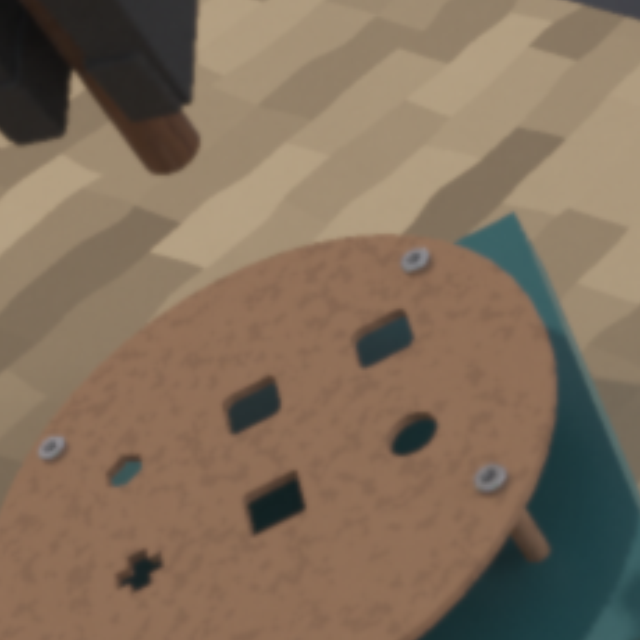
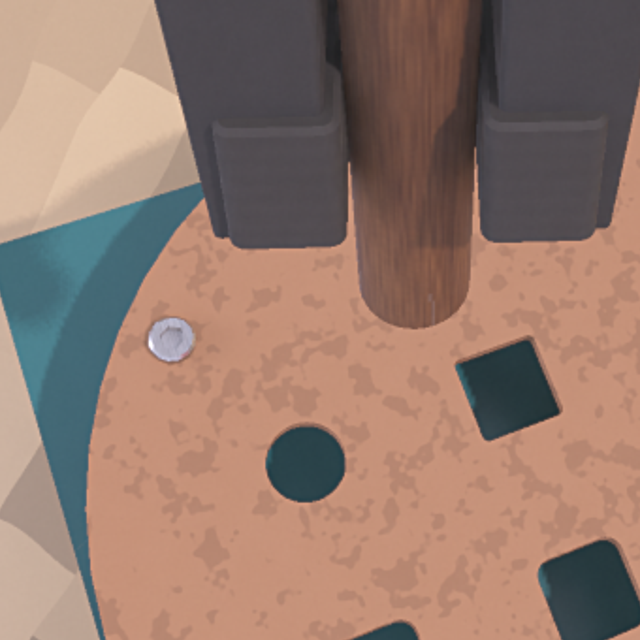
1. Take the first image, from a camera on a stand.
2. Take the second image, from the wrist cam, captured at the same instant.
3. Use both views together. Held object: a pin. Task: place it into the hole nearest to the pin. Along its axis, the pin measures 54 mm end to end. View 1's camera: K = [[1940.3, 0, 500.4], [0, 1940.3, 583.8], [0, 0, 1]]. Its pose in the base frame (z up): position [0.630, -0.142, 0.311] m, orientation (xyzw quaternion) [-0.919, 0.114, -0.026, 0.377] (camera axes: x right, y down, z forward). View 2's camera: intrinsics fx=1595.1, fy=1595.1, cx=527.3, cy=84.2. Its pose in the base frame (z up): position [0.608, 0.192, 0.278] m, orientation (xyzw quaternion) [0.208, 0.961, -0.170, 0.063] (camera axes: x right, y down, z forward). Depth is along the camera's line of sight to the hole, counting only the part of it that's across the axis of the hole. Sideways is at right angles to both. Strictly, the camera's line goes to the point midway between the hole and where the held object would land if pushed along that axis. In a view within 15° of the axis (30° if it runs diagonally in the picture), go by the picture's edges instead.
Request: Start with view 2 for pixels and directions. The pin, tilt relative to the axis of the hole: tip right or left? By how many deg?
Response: right, 6°

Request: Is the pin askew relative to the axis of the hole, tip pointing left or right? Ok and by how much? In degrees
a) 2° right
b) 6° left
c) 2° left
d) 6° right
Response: d

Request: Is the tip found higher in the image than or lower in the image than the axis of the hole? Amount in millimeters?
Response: higher, 0.3 mm

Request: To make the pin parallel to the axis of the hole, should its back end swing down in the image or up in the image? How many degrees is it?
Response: down, 9°

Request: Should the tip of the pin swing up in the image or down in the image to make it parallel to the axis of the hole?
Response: up
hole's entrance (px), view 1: [411, 433]
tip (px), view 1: [174, 154]
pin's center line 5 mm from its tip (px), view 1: [160, 135]
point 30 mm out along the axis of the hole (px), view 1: [343, 331]
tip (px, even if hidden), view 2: [414, 284]
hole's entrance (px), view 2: [306, 462]
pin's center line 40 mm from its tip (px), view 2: [410, 40]
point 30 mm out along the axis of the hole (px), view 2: [313, 407]
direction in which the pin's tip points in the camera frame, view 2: [-0.05, 0.58, 0.81]
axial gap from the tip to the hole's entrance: 77.8 mm
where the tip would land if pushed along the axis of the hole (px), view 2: [364, 461]
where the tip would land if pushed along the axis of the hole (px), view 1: [374, 441]
